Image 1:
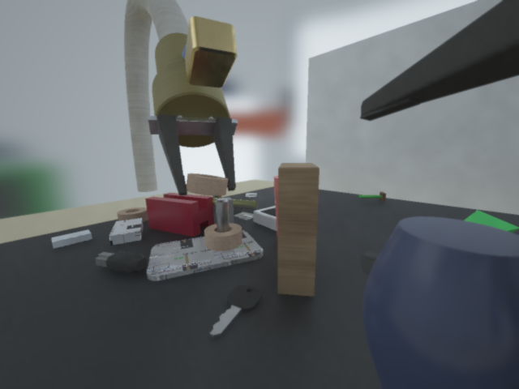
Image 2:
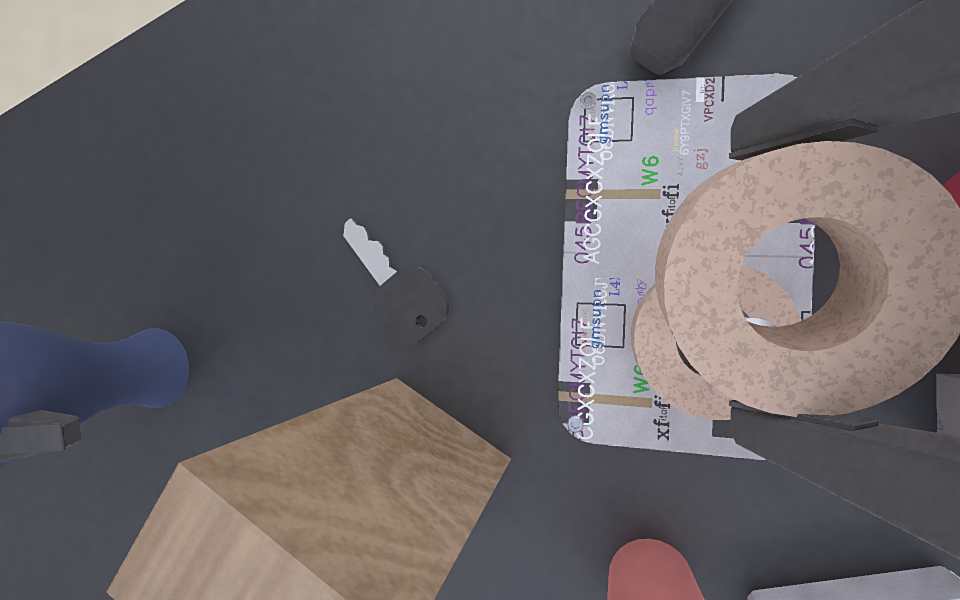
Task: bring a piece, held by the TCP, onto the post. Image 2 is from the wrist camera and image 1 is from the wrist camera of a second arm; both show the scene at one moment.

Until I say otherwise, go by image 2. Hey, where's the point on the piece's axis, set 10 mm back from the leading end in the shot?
[796, 279]
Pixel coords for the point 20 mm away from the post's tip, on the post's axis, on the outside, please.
[794, 367]
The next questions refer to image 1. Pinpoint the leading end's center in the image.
[206, 191]
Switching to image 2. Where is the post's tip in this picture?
[755, 353]
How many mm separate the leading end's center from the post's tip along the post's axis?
9.0 mm
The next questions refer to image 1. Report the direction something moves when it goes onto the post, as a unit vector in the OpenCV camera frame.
[0.02, 0.98, 0.21]
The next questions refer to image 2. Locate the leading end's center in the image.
[776, 271]
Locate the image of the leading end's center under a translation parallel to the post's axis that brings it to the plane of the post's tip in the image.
[760, 274]
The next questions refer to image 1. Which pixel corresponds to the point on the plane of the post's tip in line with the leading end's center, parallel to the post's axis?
[206, 200]
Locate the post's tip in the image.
[221, 199]
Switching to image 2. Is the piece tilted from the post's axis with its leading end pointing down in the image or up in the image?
Up
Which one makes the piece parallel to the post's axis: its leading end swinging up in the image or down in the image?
Down
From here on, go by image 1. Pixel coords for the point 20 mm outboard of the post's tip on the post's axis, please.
[220, 180]
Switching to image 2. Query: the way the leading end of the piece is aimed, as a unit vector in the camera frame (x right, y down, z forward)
[0.23, -0.18, 0.96]
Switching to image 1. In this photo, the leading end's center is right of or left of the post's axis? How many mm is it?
14.8 mm left
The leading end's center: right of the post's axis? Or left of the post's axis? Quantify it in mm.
14.8 mm left
